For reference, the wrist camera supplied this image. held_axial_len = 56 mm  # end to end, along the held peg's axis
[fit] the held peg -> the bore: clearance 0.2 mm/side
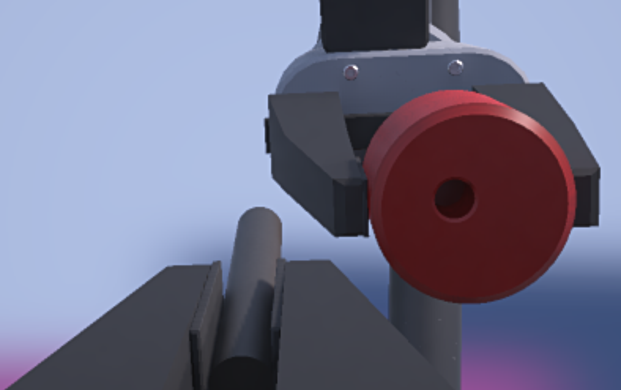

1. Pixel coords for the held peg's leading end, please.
(259, 228)

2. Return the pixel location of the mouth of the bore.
(455, 199)

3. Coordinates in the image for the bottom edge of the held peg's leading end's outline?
(260, 249)

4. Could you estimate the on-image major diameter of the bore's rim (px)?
41 px

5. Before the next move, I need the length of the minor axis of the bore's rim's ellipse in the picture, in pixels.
39 px

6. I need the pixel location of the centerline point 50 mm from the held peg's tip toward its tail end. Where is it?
(244, 361)

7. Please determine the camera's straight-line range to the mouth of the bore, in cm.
19.7 cm

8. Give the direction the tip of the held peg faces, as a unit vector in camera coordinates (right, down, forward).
[0.01, -0.31, 0.95]

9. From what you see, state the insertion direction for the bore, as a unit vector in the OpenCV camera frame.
[0.01, -0.21, 0.98]

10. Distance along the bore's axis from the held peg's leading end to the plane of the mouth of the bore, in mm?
Unclear when looking along the axis: probably 14 to 34 mm. A look from the side would help.

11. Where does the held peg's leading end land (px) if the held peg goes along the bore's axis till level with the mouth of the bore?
(265, 194)

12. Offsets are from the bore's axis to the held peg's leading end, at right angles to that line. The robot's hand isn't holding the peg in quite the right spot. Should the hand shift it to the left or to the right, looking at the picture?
It should shift it to the right.

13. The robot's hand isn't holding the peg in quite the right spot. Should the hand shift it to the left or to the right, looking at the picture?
It should shift it to the right.

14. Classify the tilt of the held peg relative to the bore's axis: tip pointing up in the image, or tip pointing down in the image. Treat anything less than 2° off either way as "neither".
up

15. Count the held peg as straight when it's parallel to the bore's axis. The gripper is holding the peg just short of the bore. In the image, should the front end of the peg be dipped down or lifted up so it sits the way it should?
down

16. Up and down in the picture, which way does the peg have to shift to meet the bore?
Down

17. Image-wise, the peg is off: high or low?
High

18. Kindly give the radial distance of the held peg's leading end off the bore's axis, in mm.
37.1 mm
